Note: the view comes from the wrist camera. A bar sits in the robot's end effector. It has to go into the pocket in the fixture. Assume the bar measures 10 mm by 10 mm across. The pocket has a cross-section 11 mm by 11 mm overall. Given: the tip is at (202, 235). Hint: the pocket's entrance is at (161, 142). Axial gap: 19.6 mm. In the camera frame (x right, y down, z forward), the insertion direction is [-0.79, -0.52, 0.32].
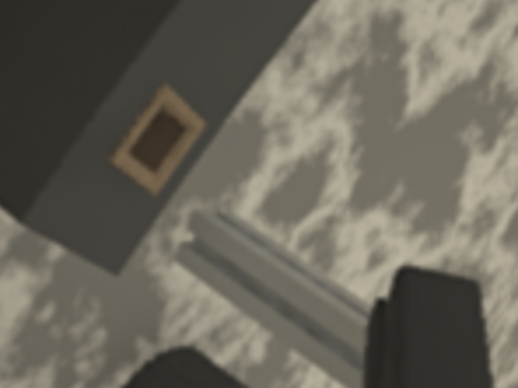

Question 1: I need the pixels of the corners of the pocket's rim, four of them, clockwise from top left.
(165, 106), (191, 131), (158, 177), (130, 155)
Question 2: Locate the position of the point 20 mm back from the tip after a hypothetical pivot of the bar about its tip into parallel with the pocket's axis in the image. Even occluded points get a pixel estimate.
(284, 291)
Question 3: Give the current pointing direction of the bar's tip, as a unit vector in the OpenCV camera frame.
[-0.76, -0.51, 0.39]
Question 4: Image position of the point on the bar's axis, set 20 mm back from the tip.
(280, 290)
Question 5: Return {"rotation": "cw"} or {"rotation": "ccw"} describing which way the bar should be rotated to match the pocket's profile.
{"rotation": "cw"}
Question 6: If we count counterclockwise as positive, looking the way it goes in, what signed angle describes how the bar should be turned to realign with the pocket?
-23°
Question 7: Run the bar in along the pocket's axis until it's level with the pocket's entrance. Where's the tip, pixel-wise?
(131, 186)
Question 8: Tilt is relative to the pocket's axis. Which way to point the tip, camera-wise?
Toward the camera.
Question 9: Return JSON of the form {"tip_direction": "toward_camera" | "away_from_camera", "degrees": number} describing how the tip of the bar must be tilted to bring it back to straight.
{"tip_direction": "toward_camera", "degrees": 4}
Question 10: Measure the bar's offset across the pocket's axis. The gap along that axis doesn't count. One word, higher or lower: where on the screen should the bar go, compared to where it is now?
higher
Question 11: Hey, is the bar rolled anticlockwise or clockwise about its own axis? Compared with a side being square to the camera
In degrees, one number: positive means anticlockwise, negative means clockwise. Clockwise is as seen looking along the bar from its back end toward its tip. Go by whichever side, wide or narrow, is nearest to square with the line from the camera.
22
